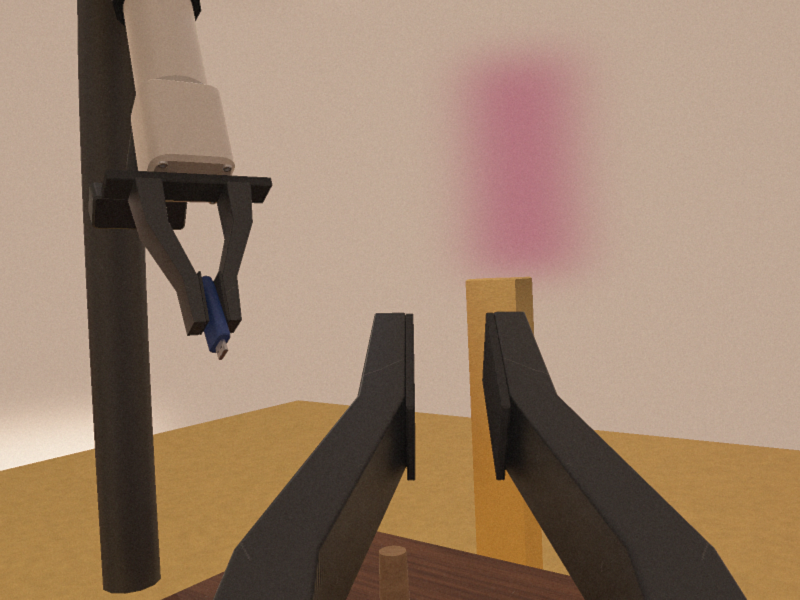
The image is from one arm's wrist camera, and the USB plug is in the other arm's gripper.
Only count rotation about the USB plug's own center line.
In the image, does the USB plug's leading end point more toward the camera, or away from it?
Toward
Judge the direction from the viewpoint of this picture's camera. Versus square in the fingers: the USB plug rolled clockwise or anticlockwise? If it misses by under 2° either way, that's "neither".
Clockwise
